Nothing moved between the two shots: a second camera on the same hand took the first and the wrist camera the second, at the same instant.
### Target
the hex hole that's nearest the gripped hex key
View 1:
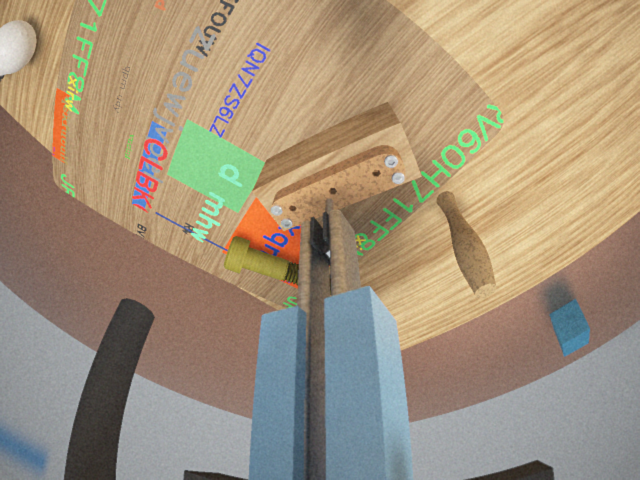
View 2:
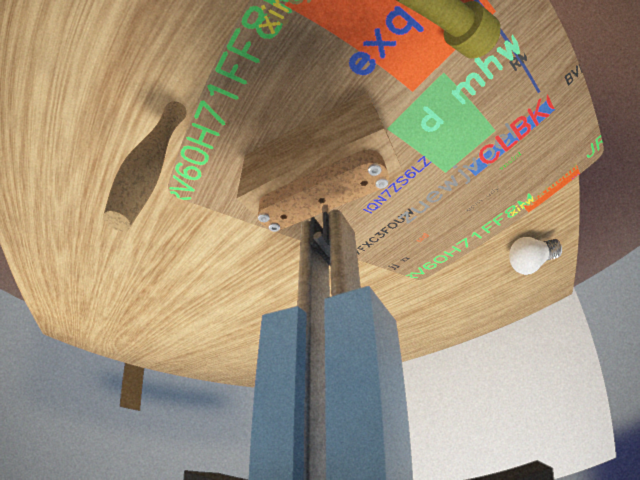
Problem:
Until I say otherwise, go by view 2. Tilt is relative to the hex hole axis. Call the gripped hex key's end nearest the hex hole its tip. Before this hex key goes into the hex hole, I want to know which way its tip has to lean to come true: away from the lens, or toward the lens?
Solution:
Toward the lens
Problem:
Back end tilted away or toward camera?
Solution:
toward
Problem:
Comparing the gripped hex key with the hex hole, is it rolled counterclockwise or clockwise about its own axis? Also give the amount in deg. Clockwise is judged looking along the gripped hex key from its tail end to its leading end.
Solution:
Unclear from this view: probably between 25 deg clockwise and 11 deg counterclockwise. A closer look or another angle would help.
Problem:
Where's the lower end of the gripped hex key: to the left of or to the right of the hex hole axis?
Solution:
Right
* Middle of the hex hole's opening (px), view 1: (332, 191)
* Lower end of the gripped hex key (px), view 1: (329, 200)
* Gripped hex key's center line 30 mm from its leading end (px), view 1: (328, 247)
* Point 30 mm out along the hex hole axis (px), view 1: (331, 226)
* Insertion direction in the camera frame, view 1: [0.06, -0.66, 0.75]
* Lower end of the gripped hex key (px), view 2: (325, 206)
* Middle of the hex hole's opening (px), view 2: (322, 200)
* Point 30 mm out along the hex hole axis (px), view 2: (326, 245)
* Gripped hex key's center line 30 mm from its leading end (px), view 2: (329, 246)
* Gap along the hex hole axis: 6.3 mm
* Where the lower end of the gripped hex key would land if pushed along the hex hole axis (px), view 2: (324, 198)
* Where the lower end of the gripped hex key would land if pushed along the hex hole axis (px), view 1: (329, 194)
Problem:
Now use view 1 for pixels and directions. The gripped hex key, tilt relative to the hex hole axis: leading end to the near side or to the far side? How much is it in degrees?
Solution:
Near side, 10 deg
